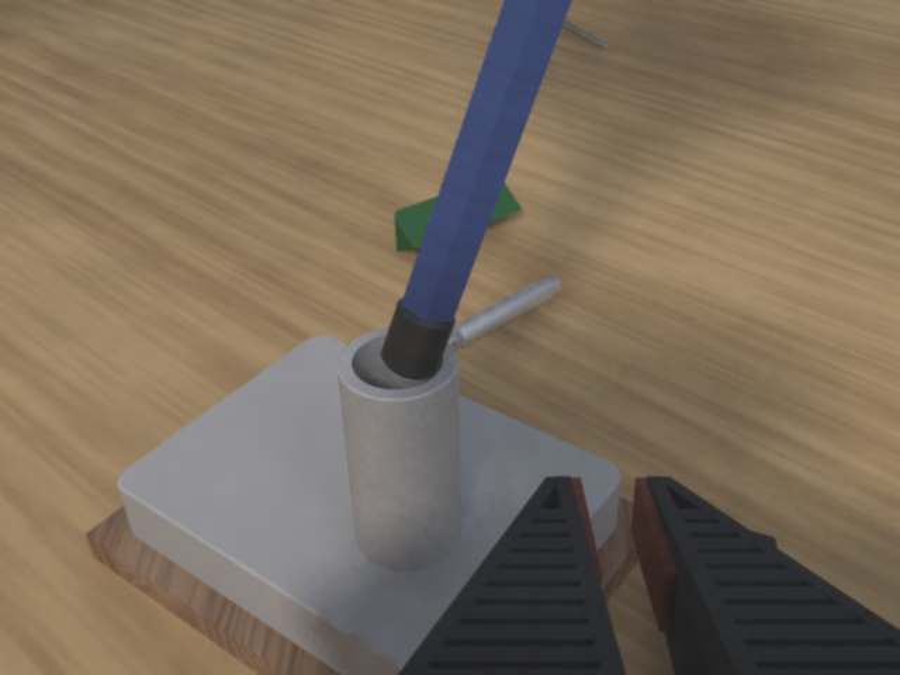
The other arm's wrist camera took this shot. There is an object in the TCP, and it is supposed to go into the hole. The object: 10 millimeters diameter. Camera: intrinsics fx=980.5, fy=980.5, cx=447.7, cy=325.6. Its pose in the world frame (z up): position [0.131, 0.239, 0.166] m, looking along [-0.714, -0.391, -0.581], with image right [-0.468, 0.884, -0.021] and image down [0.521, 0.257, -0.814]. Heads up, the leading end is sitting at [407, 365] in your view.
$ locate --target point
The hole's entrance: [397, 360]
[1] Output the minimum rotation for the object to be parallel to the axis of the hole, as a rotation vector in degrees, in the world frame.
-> [14, 15, 0]

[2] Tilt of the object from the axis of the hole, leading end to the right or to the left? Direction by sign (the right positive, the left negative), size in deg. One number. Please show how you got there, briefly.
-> Leading end at [407, 365]
50 mm back along its center line: [508, 82]
If it were straight, that would be at [391, 78]
The difference has a component of 119.1 px to the right
At about 7.09 px/mm, that's 119.1 / 7.09 = 16.8 mm
Its rear end leans asin(16.8 / 50) = 20° that way, so its leading end points to the left
Answer: -20

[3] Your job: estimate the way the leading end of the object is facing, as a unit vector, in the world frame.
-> [0.25, -0.24, -0.94]

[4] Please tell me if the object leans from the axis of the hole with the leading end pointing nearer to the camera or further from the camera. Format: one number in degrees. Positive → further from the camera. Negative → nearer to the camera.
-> -5

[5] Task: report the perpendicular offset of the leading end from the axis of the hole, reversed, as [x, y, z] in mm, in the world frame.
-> [-2.1, -3.3, 0.0]

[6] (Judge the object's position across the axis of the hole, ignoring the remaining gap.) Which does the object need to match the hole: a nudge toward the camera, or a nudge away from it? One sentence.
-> It needs a nudge away from the camera.

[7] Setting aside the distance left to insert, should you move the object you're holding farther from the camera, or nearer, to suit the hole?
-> Farther

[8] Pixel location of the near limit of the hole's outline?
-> [399, 389]

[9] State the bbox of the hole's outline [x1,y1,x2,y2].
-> [351, 333, 443, 389]

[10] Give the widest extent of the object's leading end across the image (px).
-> 47

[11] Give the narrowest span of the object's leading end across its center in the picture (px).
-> 24

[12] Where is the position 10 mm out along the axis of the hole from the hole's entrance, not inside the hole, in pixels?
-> [394, 312]

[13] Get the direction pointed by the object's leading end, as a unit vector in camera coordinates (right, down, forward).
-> [-0.31, 0.83, 0.46]

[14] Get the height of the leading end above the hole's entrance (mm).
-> 1.5

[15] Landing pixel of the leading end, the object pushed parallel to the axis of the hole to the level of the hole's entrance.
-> [407, 372]
